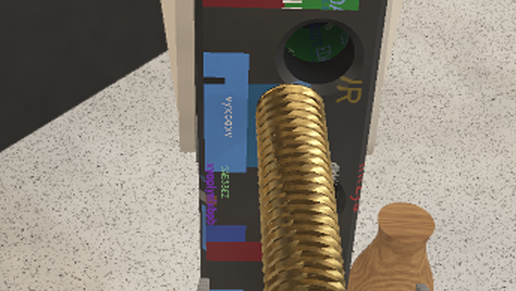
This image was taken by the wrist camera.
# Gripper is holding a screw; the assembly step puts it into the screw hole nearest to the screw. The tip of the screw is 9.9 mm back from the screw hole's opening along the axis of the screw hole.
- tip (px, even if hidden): (289, 107)
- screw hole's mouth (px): (319, 58)
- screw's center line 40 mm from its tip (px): (301, 246)
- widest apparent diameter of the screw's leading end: 63 px
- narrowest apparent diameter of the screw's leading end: 45 px
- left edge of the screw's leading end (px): (258, 110)
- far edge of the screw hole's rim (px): (322, 88)
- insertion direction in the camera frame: [-0.03, -0.63, 0.78]
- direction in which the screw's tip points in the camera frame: [-0.05, -0.75, 0.66]
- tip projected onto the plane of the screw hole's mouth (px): (287, 83)
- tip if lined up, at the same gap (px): (322, 80)
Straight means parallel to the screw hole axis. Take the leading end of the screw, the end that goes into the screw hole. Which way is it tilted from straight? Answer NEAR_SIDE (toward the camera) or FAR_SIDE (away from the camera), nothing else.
NEAR_SIDE
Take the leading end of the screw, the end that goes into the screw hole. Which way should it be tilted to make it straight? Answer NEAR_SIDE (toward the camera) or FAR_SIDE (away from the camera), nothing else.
FAR_SIDE
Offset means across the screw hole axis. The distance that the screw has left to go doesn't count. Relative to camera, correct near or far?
Near
